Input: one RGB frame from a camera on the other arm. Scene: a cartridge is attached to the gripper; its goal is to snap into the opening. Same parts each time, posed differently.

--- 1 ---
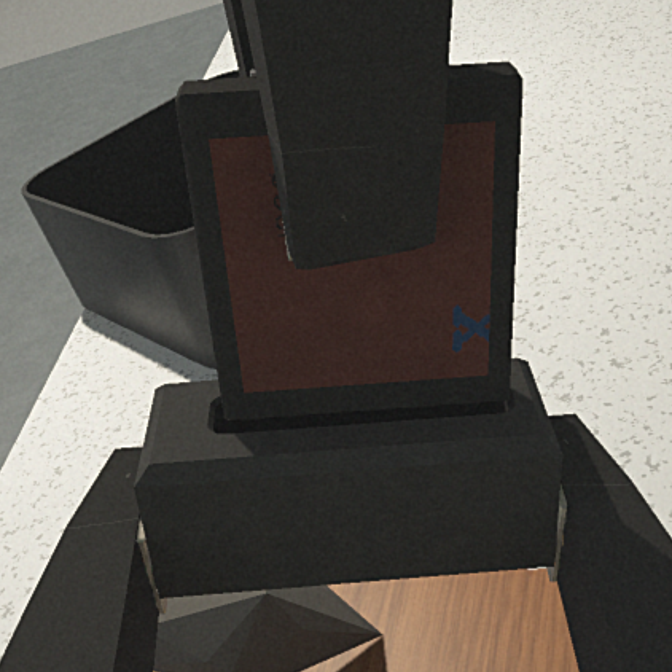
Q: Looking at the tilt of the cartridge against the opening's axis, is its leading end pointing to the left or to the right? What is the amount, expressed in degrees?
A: left, 0.2 degrees
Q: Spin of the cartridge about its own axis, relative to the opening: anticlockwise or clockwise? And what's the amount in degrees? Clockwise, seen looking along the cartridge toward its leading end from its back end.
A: 0.0 degrees
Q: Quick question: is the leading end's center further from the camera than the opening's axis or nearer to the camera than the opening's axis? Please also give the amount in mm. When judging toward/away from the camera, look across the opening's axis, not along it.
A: 0 mm
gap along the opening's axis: 0 mm

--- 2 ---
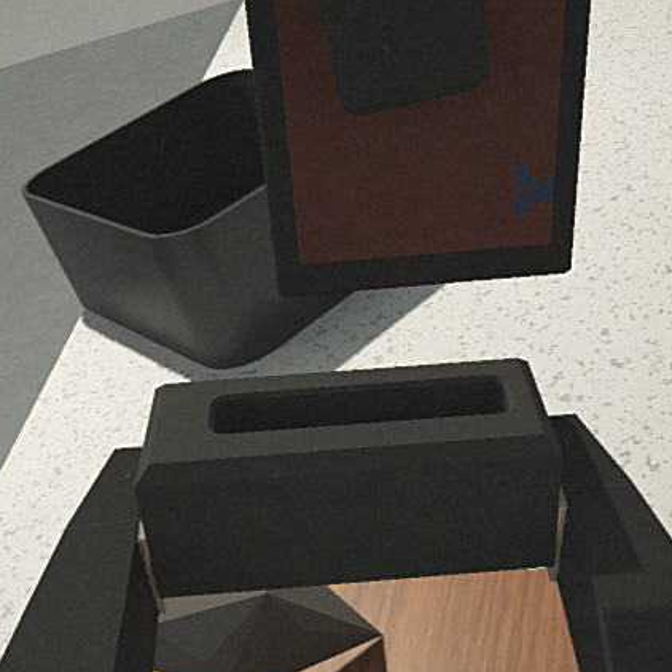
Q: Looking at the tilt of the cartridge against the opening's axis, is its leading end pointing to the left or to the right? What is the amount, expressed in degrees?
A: right, 0.1 degrees
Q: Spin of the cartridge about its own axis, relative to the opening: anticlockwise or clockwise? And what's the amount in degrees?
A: anticlockwise, 1.3 degrees
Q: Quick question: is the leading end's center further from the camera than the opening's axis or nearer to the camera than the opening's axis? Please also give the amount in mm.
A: further, 6 mm
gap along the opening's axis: 16 mm

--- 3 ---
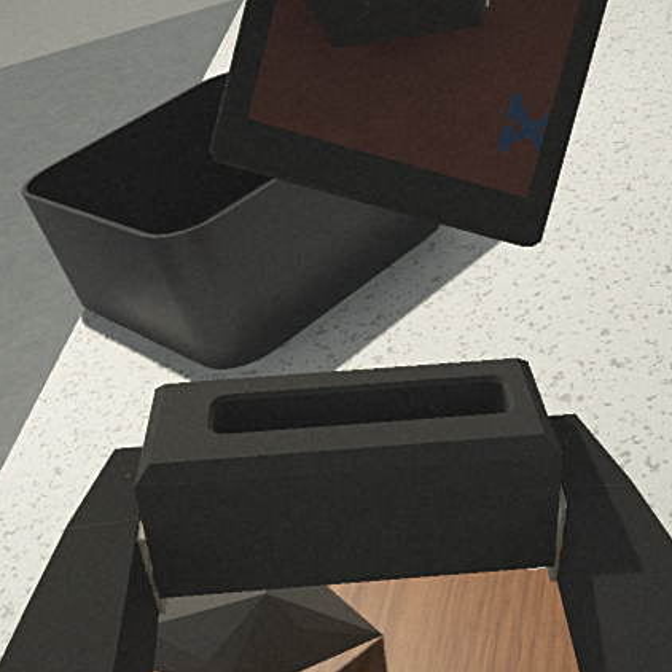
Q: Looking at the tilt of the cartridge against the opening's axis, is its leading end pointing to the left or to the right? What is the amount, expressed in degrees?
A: left, 17.9 degrees
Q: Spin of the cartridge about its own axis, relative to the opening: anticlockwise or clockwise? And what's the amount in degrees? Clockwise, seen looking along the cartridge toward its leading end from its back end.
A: clockwise, 0.6 degrees
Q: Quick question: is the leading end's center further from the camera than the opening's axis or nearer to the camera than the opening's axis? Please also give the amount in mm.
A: nearer, 6 mm
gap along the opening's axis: 32 mm

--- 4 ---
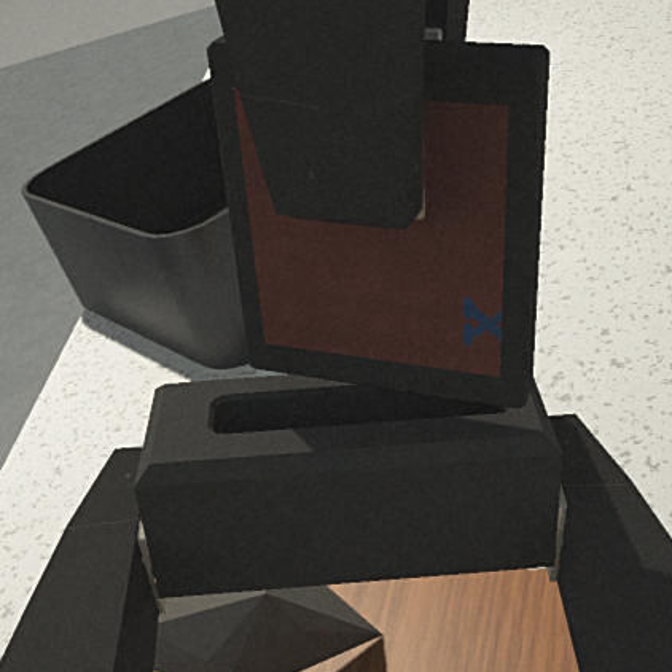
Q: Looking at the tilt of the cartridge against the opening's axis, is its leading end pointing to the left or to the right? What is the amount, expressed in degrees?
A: 0.0 degrees
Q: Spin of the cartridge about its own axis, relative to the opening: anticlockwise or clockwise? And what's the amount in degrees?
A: clockwise, 22.7 degrees
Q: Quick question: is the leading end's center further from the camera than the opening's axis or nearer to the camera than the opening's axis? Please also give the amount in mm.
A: 0 mm
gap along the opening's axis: 4 mm

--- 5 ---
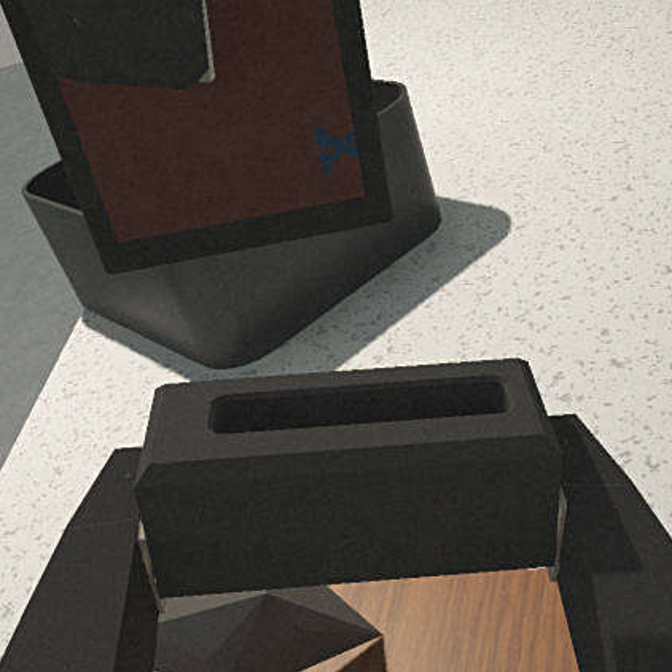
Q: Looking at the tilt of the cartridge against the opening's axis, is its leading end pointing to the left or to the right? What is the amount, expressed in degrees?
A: right, 6.5 degrees
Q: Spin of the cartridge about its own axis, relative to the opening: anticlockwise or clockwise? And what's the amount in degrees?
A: anticlockwise, 2.2 degrees
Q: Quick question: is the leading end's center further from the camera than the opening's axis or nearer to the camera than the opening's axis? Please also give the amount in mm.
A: further, 11 mm
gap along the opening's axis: 21 mm

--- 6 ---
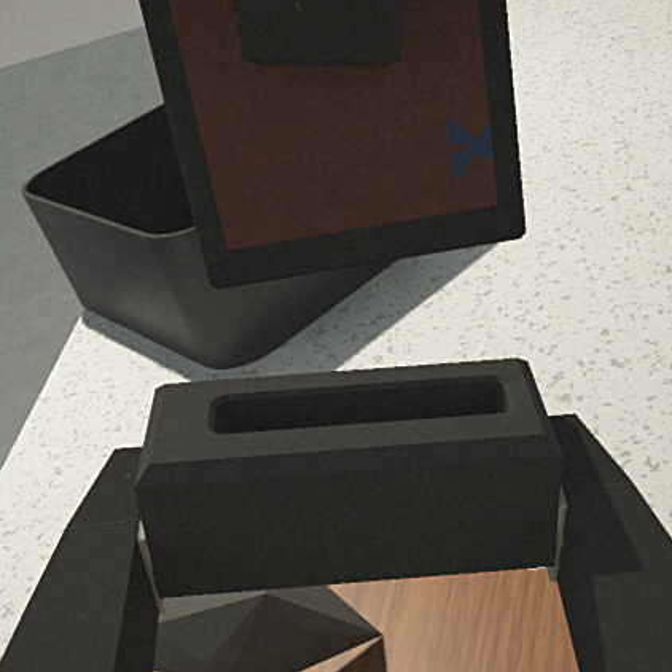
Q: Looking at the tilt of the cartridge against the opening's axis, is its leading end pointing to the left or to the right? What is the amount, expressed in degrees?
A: right, 6.0 degrees
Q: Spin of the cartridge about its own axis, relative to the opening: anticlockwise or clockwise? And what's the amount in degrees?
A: anticlockwise, 0.1 degrees
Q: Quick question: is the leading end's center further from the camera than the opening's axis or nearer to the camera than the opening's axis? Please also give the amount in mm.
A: nearer, 2 mm
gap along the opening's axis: 23 mm
